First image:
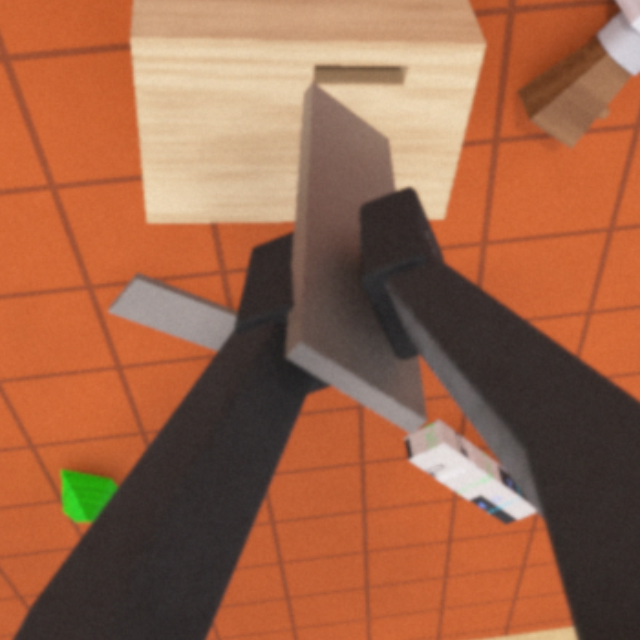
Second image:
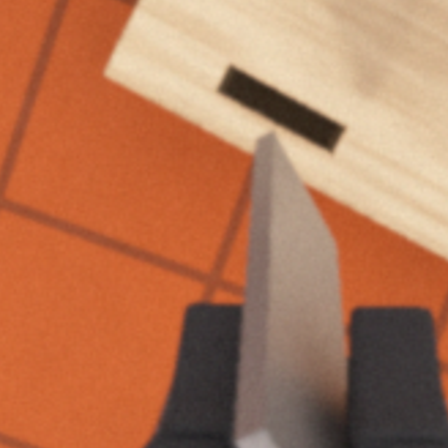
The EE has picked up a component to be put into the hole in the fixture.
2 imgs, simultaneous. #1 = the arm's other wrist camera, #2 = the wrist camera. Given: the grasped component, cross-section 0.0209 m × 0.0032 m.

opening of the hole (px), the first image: (360, 75)
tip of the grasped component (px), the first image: (346, 115)
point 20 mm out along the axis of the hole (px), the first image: (371, 125)
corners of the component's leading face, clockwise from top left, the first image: (312, 81), (388, 138), (379, 149), (303, 92)
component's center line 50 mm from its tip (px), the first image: (351, 230)
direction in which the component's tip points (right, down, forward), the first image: [-0.02, -0.54, 0.84]
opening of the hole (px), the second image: (281, 109)
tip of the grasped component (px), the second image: (296, 191)
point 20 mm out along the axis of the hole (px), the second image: (281, 109)
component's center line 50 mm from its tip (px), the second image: (299, 331)
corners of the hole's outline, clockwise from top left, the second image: (229, 63), (347, 126), (332, 154), (215, 91)
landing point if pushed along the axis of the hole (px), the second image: (294, 181)
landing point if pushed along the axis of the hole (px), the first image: (331, 39)

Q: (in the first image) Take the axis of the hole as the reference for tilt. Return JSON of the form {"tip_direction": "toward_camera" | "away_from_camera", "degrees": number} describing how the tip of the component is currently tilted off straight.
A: {"tip_direction": "away_from_camera", "degrees": 16}

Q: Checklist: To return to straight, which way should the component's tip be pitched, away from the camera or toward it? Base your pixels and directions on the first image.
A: The tip should be pitched 16° toward the camera.

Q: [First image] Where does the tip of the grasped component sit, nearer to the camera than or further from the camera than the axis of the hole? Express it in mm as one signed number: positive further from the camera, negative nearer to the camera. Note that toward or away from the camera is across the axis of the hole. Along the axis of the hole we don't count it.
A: -11.7

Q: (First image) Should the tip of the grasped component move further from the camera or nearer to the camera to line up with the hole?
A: further

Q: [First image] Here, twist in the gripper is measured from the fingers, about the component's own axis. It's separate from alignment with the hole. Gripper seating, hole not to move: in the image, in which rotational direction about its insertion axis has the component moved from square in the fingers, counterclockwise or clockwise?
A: Counterclockwise

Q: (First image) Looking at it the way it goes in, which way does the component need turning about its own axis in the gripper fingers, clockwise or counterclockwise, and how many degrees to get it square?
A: 28° clockwise

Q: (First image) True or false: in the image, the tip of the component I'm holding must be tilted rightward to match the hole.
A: False

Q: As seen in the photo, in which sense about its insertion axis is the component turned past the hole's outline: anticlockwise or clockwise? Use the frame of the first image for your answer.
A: clockwise

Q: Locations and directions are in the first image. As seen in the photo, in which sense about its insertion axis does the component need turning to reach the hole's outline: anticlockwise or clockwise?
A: anticlockwise
